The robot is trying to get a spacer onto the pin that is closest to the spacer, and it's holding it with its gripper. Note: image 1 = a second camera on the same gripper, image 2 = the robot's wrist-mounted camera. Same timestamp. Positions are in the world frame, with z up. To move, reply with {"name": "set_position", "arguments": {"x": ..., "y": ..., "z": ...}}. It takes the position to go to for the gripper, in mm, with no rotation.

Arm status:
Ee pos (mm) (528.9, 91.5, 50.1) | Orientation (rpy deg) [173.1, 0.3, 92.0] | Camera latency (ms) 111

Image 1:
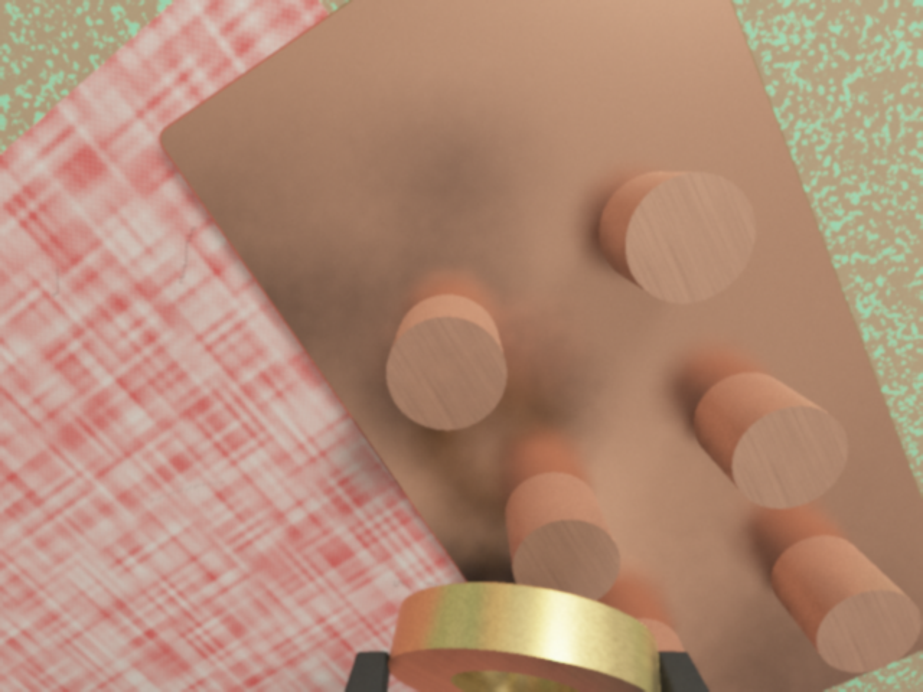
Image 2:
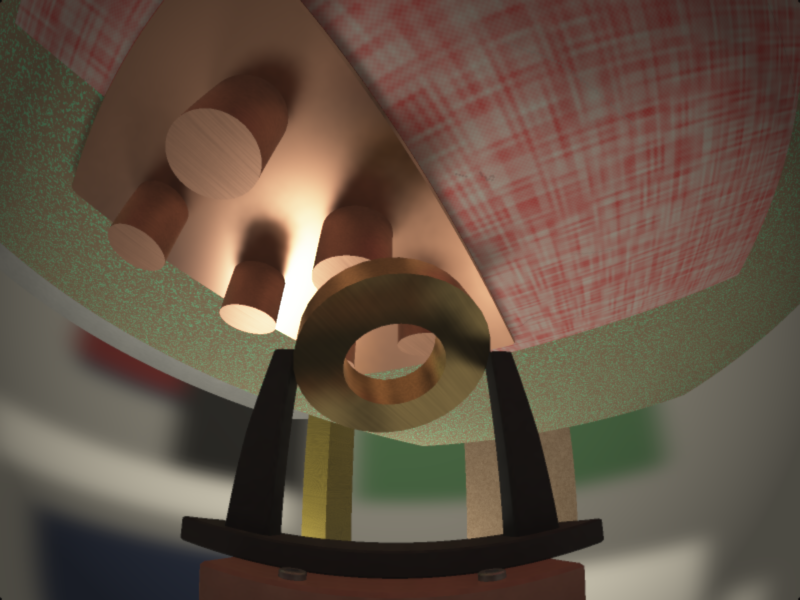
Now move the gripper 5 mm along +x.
{"name": "set_position", "arguments": {"x": 533.9, "y": 91.5, "z": 50.1}}
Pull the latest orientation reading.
[173.1, 0.3, 92.0]
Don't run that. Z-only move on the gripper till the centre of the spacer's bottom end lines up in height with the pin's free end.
{"name": "set_position", "arguments": {"x": 528.9, "y": 91.5, "z": 29.1}}
